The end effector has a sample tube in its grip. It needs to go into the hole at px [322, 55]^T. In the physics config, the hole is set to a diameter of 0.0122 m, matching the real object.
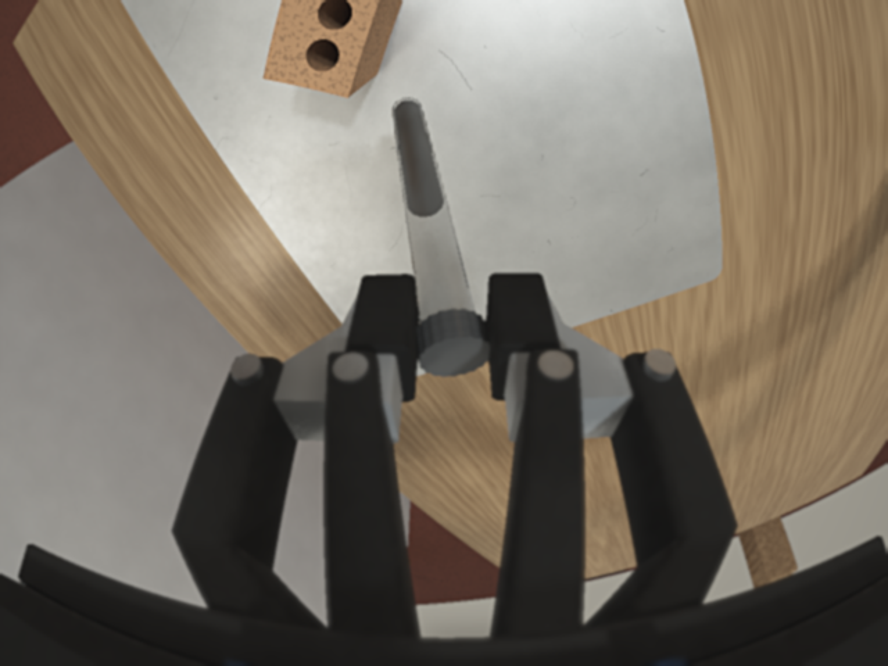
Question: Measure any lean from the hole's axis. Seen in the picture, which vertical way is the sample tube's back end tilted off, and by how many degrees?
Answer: Down, 13.3°

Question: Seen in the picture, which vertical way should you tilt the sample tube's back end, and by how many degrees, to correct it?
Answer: Up, 13.3°

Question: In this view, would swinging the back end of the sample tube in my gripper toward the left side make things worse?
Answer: No

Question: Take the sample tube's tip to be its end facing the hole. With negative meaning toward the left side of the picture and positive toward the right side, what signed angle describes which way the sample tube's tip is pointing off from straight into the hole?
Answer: -9.0°

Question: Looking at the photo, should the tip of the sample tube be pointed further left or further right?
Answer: It should be pointed further right.

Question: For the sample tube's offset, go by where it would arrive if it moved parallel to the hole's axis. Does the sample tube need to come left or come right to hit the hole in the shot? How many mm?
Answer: Left, 30.0 mm

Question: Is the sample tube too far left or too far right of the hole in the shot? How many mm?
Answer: Right, 30.0 mm

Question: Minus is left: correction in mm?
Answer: -30.0 mm

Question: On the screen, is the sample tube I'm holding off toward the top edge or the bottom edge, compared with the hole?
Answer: bottom

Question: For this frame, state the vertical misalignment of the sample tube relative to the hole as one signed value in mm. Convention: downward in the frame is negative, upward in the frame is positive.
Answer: -19.3 mm

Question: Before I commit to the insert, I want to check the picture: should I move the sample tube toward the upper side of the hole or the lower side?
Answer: Move it toward the upper side in the picture.
